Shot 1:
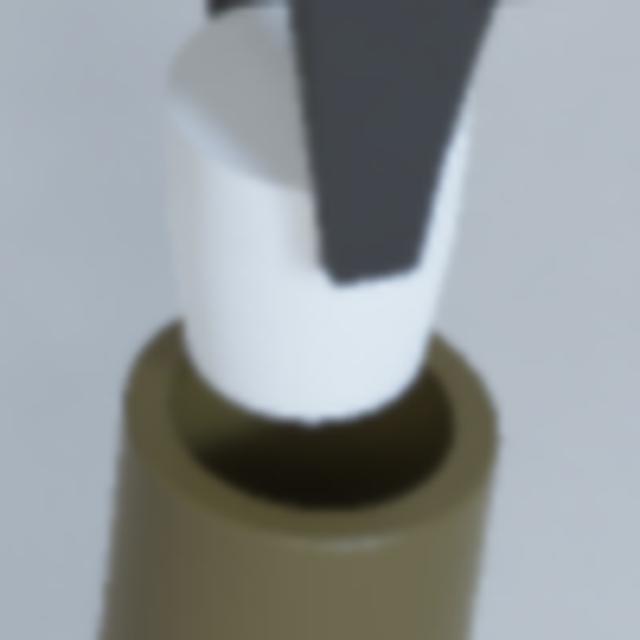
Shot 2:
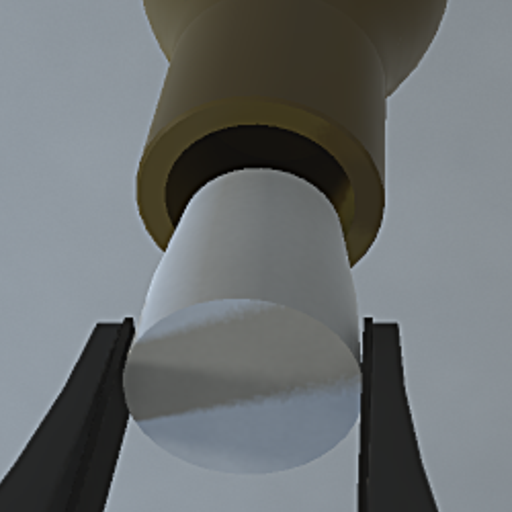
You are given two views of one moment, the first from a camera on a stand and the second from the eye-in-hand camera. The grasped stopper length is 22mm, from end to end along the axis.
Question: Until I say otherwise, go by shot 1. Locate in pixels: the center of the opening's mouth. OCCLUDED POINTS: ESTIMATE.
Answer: [311, 412]
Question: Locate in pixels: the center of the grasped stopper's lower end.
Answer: [303, 338]
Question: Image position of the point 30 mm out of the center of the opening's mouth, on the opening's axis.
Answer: [351, 85]
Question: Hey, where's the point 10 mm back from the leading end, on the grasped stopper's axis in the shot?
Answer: [310, 229]
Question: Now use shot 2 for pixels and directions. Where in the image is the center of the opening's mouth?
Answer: [260, 204]
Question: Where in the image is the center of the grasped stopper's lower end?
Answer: [261, 235]
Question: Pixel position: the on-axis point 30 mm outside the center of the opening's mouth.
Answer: [227, 419]
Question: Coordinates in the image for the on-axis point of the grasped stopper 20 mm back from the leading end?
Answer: [246, 374]
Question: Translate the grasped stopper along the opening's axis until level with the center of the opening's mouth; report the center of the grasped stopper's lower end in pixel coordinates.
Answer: [267, 197]
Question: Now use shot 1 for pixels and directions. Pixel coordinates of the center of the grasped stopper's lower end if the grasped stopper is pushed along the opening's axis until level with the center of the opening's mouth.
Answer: [295, 405]
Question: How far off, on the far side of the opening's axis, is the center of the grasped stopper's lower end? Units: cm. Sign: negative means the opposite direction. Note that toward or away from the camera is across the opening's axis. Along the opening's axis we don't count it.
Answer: 0.04
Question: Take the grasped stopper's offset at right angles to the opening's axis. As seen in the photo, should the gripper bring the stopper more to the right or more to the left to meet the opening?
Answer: It should bring it more to the right.
